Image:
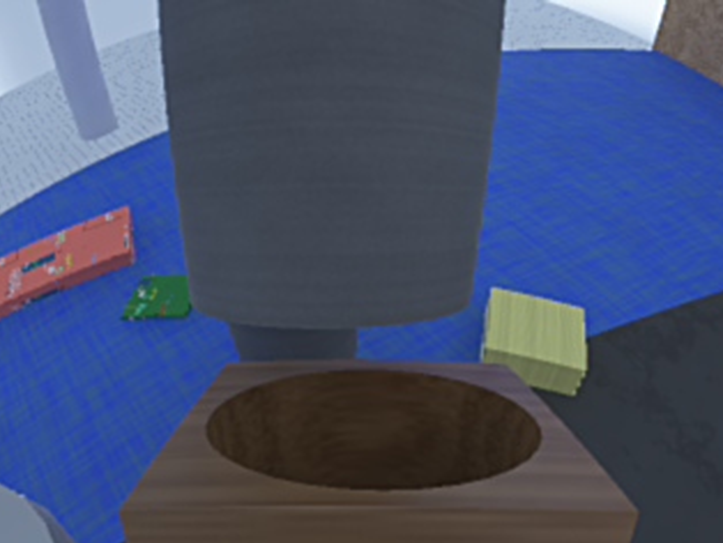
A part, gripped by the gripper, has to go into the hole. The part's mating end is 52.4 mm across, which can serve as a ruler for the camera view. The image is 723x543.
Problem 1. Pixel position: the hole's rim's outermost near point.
(382, 490)
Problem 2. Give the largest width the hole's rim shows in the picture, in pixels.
335
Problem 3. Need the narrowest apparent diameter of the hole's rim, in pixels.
120
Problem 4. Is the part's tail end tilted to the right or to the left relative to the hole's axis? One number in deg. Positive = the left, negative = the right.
-1
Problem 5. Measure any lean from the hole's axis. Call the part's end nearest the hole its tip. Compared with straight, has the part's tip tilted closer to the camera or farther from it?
Farther from the camera.
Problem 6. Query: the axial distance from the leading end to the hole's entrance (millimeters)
18.3
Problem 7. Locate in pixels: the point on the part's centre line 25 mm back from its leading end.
(330, 158)
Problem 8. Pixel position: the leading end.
(330, 287)
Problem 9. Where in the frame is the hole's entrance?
(374, 412)
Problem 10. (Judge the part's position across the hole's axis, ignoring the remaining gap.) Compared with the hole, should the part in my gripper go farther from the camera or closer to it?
It should go closer to the camera.
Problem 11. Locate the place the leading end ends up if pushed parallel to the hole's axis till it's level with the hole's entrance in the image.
(331, 377)
